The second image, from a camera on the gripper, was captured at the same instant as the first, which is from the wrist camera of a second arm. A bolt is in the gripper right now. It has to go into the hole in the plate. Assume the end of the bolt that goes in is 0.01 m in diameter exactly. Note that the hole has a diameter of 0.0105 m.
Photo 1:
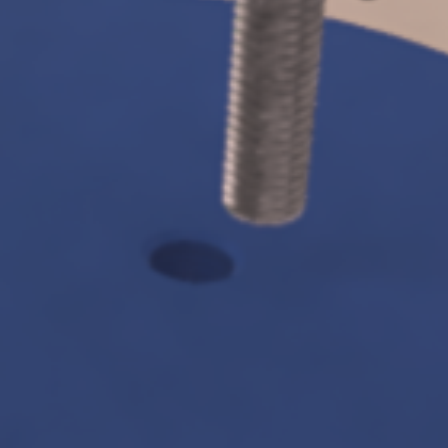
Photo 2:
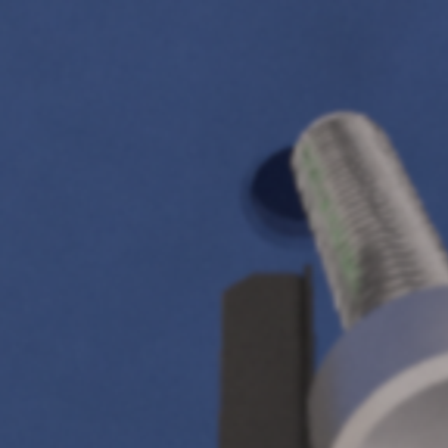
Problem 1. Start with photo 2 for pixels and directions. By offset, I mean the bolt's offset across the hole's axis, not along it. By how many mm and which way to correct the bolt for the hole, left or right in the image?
4.9 mm left

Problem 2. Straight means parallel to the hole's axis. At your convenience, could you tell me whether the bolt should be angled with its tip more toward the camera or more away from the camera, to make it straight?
Away

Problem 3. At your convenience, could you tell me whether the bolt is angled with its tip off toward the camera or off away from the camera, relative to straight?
Toward

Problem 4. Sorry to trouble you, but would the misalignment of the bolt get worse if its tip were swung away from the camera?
No

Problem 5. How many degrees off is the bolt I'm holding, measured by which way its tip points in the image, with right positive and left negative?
-5°

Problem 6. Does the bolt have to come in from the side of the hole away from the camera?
No

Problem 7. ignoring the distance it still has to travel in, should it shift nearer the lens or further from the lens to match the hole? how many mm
further from the lens, 6.1 mm
